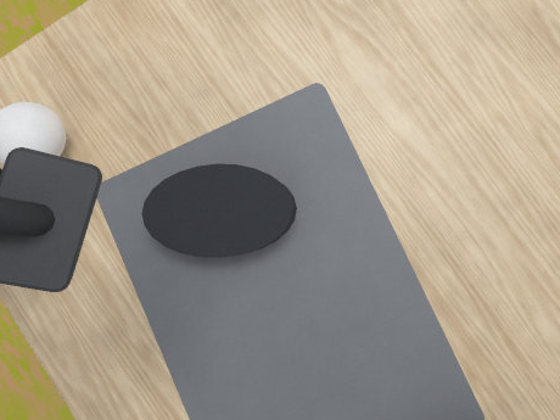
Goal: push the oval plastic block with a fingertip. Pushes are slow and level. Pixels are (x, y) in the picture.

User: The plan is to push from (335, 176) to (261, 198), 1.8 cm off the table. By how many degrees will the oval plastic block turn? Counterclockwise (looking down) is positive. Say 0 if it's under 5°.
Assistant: 0
